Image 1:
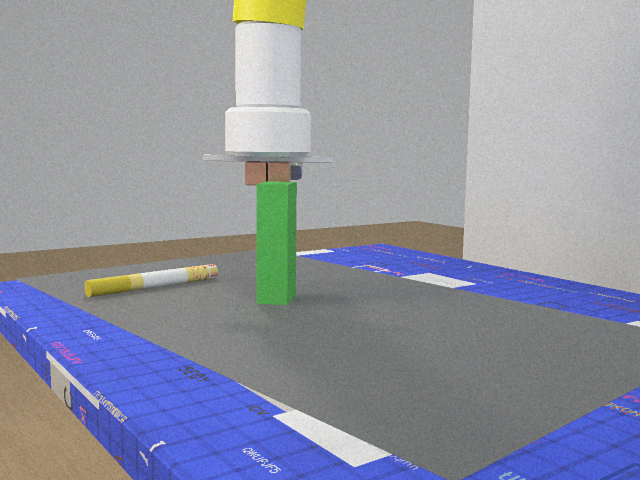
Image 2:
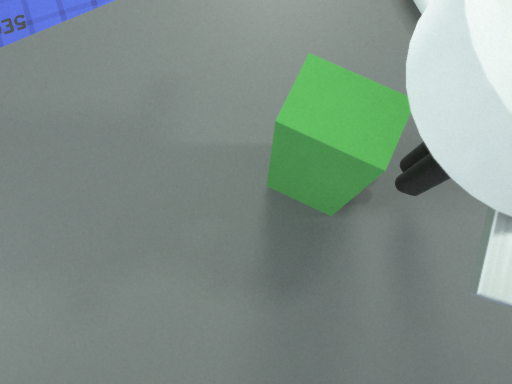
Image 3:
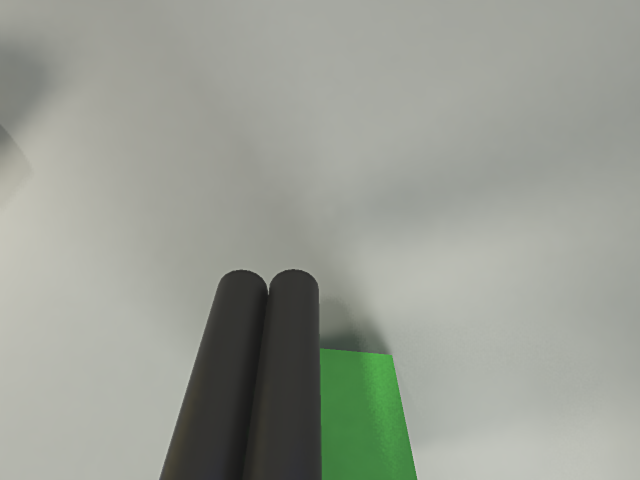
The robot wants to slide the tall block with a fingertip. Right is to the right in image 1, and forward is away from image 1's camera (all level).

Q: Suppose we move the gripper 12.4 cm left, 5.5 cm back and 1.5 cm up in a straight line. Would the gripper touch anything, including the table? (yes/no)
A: no
